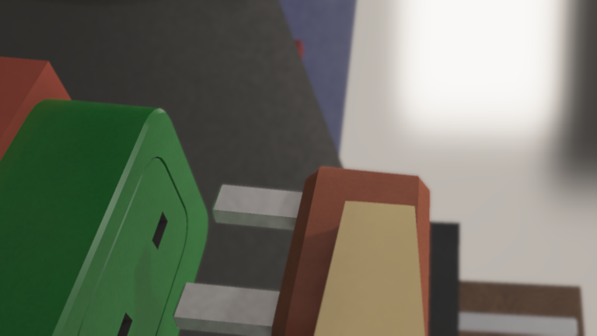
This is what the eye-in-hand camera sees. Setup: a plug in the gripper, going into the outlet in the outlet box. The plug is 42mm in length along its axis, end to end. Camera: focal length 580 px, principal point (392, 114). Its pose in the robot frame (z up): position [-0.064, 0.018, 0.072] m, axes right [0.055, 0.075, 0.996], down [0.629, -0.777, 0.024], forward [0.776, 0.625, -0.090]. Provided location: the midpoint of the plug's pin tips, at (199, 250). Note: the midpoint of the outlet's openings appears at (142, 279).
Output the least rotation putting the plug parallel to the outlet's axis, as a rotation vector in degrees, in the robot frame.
[0, -1, 0]

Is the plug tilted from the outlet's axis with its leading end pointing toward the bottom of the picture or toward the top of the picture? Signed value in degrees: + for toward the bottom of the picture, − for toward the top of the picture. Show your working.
Leading end at (199, 250)
30 mm back along its center line: (363, 266)
If it were straight, that would be at (363, 265)
The difference has a component of 0.5 px toward the bottom of the picture
At about 5.67 px/mm, that's 0.5 / 5.67 = 0.1 mm
Its tail end leans asin(0.1 / 30) = 0° that way
Final answer: 0

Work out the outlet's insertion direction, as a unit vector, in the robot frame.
[-0.11, 0.00, -0.99]

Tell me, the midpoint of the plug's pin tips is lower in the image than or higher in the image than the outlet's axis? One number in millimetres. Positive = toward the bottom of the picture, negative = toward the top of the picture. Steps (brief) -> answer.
Leading end at (199, 250), outlet at (142, 279)
Gap along the axis ≈ 14.7 mm
Pushed straight in, it lands at (119, 242)
Its miss has a component of 34.5 px toward the top of the picture
Scale that way ≈ 5.44 px/mm
Offset = 34.5 / 5.44 = 6.3 mm
Final answer: -6.3

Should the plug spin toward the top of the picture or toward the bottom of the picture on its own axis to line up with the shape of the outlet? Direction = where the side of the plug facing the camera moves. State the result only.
Down

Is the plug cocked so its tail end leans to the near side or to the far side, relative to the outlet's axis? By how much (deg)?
Far side, 1 deg

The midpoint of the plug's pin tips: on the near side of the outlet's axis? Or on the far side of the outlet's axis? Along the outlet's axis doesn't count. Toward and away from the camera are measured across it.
Near side

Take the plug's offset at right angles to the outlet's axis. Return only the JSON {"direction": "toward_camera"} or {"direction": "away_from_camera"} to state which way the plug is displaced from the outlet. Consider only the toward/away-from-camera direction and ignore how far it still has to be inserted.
{"direction": "toward_camera"}

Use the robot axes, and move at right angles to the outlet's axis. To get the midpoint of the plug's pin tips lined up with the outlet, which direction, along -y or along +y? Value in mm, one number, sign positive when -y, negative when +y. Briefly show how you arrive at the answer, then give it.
Move toward the bottom of the picture ≈ 6.3 mm, along [0.38, -0.93, -0.04]
Move to the far side ≈ 14.3 mm, along [0.92, 0.38, -0.10]
y: 6.3 × -0.93 + 14.3 × 0.38 = -0.4 mm
Final answer: +0.4
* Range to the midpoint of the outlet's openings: 13.3 cm
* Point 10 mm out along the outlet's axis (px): (191, 284)
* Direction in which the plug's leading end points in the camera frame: [-1.00, -0.10, -0.01]
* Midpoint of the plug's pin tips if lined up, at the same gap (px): (214, 286)
